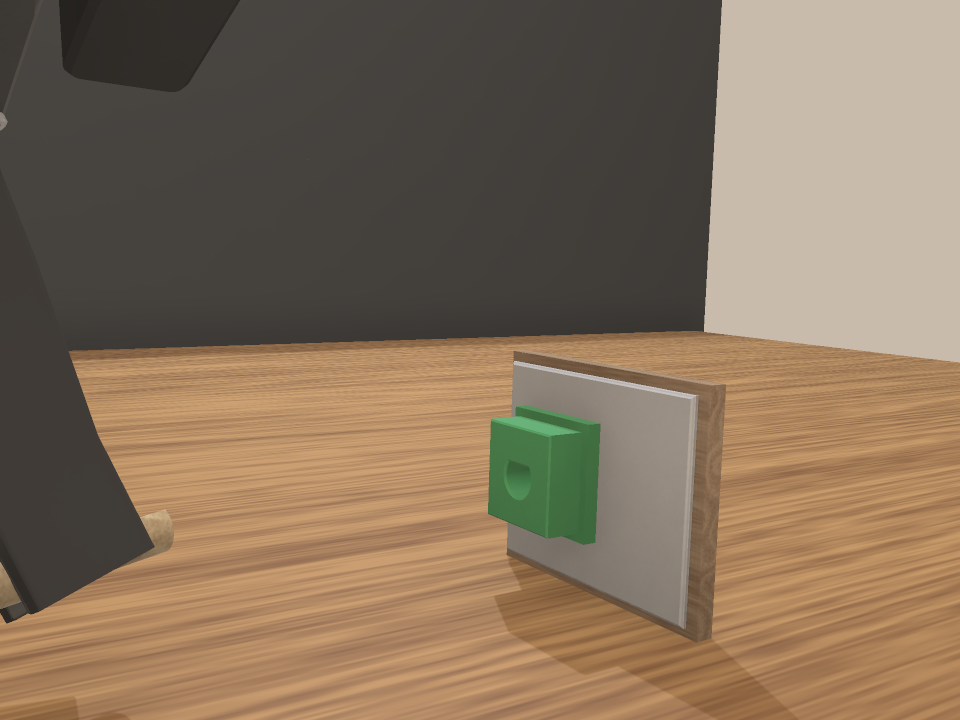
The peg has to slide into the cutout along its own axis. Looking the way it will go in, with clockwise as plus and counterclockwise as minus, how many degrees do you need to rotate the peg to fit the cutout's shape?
+22°
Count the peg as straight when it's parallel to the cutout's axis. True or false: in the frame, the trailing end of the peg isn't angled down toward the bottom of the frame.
False
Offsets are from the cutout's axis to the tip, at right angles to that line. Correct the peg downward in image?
No
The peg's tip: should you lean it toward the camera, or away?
toward
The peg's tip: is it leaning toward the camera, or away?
away
